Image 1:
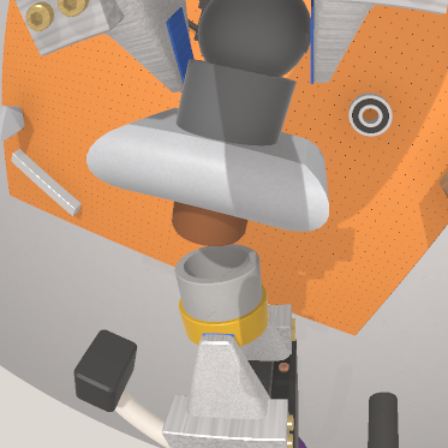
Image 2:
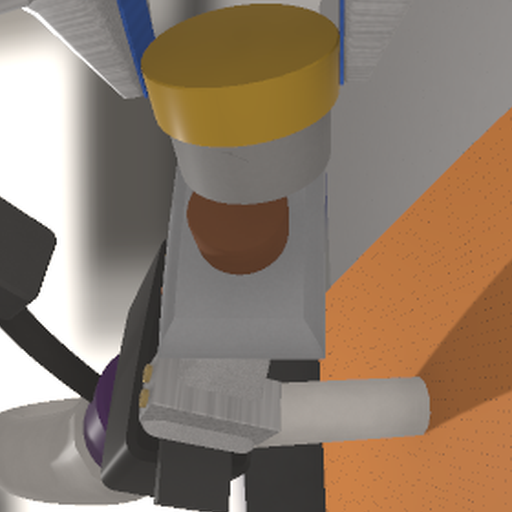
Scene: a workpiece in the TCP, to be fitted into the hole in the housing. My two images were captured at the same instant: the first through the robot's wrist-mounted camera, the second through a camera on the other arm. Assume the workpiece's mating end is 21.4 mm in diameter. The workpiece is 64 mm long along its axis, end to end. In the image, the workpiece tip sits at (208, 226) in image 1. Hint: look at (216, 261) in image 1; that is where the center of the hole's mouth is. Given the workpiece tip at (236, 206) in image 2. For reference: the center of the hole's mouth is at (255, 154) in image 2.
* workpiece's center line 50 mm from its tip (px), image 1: (249, 46)
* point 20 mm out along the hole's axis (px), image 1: (208, 201)
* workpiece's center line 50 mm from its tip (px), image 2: (254, 284)
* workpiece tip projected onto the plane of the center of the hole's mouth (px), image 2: (225, 153)
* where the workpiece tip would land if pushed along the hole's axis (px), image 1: (214, 270)
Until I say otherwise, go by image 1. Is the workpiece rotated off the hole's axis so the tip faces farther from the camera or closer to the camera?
farther
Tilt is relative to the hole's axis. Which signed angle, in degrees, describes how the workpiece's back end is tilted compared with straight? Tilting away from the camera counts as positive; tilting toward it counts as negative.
-10°
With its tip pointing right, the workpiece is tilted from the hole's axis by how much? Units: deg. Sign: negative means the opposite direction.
-15
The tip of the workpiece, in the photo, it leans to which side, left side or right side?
left
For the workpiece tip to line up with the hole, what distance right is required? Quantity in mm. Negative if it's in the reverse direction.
1.0
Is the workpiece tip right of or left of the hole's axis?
left
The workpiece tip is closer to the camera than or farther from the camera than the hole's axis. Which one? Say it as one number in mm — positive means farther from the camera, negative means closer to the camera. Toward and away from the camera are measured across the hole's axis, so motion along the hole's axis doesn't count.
-5.7
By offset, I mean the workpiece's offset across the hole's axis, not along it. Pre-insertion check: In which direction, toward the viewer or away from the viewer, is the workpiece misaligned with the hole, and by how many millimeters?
Toward the viewer, 5.7 mm
